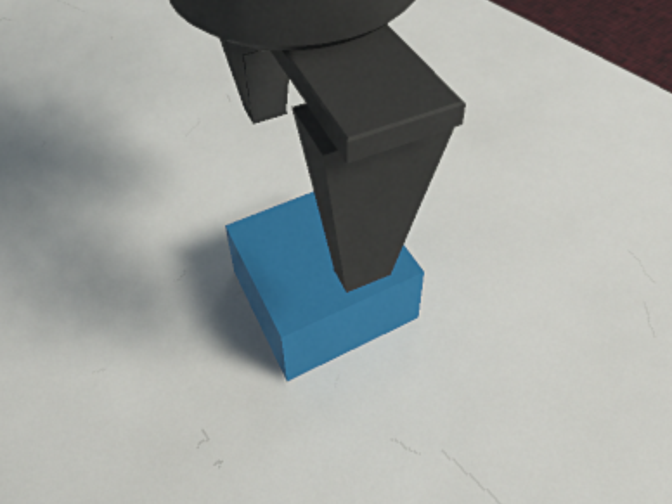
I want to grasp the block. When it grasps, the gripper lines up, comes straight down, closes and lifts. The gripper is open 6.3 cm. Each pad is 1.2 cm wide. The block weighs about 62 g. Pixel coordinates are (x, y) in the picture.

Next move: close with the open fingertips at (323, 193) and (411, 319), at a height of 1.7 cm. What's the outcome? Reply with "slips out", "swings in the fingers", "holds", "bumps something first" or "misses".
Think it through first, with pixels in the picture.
Way in: clear.
The fingers overlap it by 1.1 cm from their tips.
Width at the pads: 4.8 cm
Once gripped, the pads press on it head-on.
Weight: about 62 g
Center of mass: (322, 271), 1.7 cm horizontally from the middle of where it's gripped
The pads can hold that.
Answer: holds
